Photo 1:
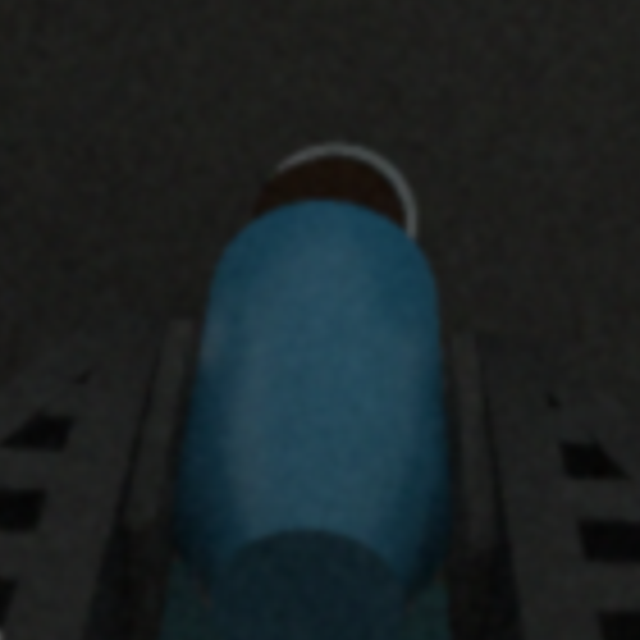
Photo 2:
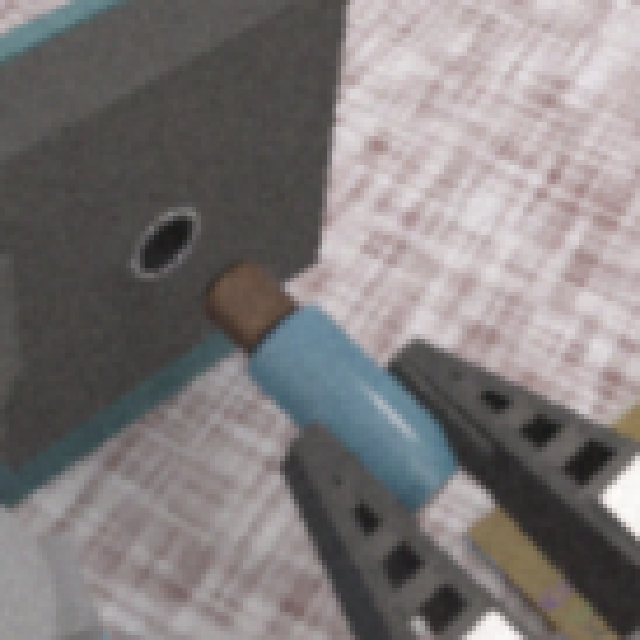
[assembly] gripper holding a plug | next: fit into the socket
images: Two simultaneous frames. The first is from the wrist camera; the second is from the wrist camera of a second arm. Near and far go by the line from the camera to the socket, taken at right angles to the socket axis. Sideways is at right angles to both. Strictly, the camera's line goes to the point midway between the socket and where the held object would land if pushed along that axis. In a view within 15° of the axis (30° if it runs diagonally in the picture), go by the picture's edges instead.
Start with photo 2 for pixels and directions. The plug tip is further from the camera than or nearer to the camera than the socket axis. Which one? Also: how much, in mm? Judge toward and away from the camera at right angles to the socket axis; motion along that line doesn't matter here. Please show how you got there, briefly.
Photo 2: tip at (222, 279), socket at (166, 243)
Photo 1: tip at (327, 217), socket at (336, 222)
Let g be the gap along the axis, d the offset away from photo 2's camera, and s the offset downward in photo 2
s ≈ -1.9 mm
In photo 2 it looks 10.3 mm out along the axis: 0.86 g + 0.51 d = 10.3
In photo 1 it looks -0.2 mm out along the axis: 0.27 g + 0.78 d + 0.56 s = -0.2
Solving: g = 14.2 mm, d = -3.8 mm
Answer: 3.8 mm nearer

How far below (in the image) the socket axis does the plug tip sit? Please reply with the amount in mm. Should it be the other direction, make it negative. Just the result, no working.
-1.9

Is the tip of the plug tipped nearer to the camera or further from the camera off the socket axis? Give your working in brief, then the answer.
If it were straight, the plug would be seen about 62° from end-on
It's seen about 72° from end-on
Its rear end leans 72 - 62 = 10° further from the camera, so its tip points nearer to the camera
Answer: nearer
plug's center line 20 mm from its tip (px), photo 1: (321, 346)
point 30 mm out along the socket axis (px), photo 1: (314, 336)
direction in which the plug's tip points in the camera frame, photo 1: [0.05, -0.46, 0.88]
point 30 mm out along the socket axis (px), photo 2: (288, 356)
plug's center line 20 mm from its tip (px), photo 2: (309, 367)
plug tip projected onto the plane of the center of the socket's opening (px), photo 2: (165, 226)
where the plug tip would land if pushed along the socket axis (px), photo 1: (337, 173)
